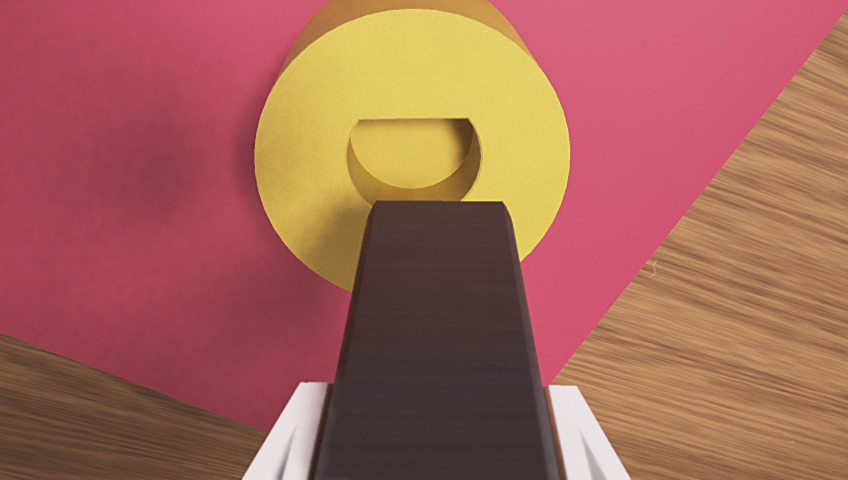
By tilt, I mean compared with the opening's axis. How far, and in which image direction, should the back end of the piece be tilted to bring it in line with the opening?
3.7° to the right
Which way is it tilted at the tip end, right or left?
right
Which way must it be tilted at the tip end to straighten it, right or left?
left
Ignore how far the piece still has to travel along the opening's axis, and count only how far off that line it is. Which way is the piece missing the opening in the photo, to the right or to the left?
It's missing it to the right.
